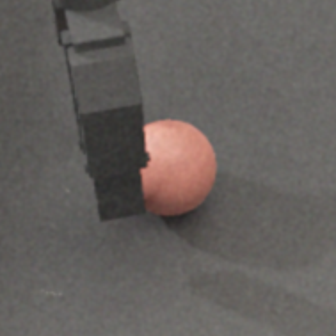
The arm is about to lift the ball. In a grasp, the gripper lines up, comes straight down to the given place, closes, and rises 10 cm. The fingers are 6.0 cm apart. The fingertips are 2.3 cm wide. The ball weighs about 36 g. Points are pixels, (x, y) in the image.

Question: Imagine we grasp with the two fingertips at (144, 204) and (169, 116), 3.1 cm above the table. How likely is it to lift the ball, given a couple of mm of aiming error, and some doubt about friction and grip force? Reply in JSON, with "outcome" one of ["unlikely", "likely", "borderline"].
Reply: {"outcome": "borderline"}
